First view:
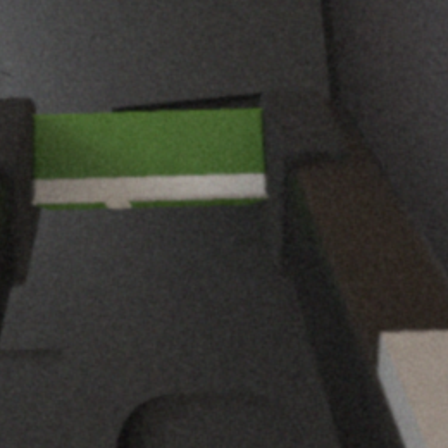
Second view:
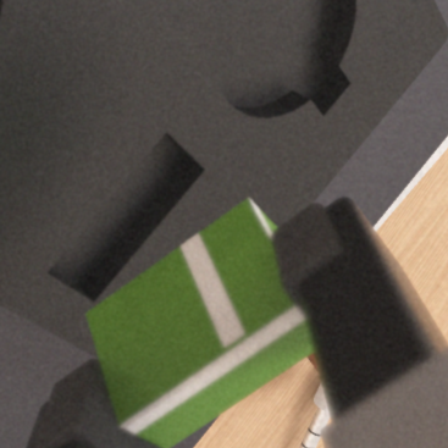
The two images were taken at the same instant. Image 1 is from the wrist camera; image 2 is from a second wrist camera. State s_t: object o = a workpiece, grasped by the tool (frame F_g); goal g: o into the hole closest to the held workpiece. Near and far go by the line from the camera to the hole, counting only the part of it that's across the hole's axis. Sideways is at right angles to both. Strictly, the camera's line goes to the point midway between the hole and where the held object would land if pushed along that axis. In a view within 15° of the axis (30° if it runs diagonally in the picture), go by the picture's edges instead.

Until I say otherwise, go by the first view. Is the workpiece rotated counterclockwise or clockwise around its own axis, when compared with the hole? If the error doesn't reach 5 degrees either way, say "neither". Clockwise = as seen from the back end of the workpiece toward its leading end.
neither

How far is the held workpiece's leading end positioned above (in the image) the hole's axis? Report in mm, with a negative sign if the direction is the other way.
-8.6

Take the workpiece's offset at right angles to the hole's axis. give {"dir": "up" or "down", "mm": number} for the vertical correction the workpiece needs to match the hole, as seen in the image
{"dir": "up", "mm": 8.6}

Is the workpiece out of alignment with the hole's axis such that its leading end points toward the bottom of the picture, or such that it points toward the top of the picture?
Down

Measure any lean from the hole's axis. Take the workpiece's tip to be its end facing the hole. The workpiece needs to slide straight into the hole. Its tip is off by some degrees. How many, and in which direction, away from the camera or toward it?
18 degrees, away from the camera.

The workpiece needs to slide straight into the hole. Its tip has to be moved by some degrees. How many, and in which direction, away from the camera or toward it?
18 degrees, toward the camera.

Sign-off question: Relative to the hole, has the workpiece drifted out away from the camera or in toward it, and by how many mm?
In toward the camera, 3.3 mm

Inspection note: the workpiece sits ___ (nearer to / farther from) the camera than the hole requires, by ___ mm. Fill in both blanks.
Nearer to, 3.3 mm
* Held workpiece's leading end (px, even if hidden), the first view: [149, 169]
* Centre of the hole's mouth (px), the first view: [195, 135]
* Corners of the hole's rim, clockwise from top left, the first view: [111, 107], [279, 90], [285, 165], [113, 179]
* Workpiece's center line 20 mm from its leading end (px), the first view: [149, 157]
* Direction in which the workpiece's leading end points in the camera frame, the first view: [-0.01, 0.27, 0.96]
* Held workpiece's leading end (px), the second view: [184, 270]
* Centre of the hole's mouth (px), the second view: [129, 219]
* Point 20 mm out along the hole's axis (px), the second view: [182, 266]
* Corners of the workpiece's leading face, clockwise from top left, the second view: [89, 310], [246, 199], [278, 232], [128, 336]
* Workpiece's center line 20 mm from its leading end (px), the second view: [223, 361]
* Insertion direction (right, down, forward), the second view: [-0.59, -0.43, 0.68]
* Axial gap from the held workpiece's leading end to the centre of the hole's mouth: 29.5 mm
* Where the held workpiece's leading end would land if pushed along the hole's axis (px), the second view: [102, 197]
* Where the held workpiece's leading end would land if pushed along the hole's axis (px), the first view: [197, 180]
